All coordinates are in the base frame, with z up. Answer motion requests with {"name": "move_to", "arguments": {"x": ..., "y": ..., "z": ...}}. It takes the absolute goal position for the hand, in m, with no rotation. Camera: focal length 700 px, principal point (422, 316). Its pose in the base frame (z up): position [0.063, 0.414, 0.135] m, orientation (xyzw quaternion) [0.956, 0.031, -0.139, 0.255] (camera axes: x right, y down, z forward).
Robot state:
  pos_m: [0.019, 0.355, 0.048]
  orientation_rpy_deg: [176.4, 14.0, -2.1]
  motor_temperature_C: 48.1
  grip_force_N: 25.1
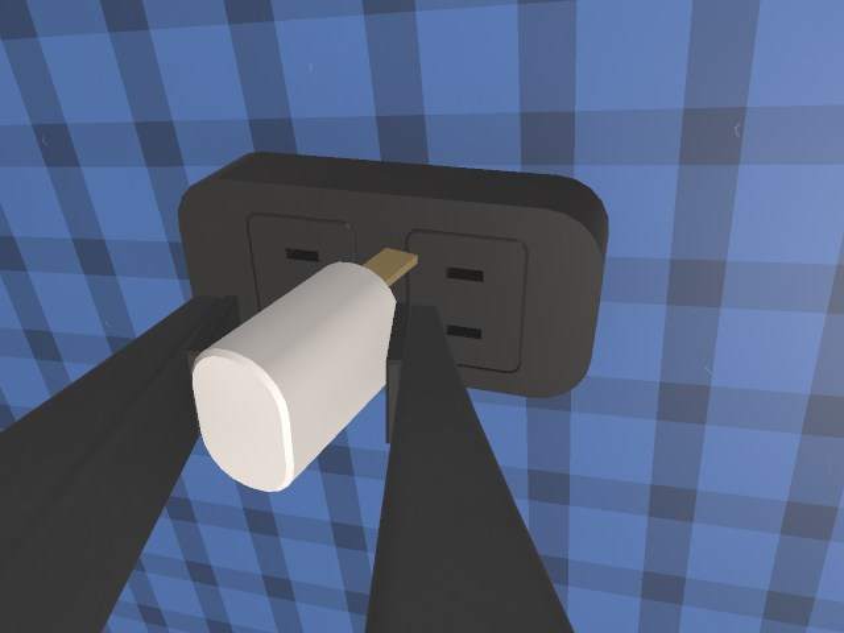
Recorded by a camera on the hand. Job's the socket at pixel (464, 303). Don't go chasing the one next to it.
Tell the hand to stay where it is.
{"name": "move_to", "arguments": {"x": 0.019, "y": 0.355, "z": 0.048}}

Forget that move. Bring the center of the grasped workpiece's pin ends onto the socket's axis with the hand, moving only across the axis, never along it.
{"name": "move_to", "arguments": {"x": 0.028, "y": 0.348, "z": 0.048}}
